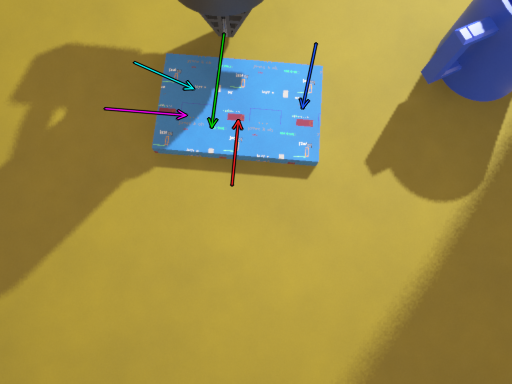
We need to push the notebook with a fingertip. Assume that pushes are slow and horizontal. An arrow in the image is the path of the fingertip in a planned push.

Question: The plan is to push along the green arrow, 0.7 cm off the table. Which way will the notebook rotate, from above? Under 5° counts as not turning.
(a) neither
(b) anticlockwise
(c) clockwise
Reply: b
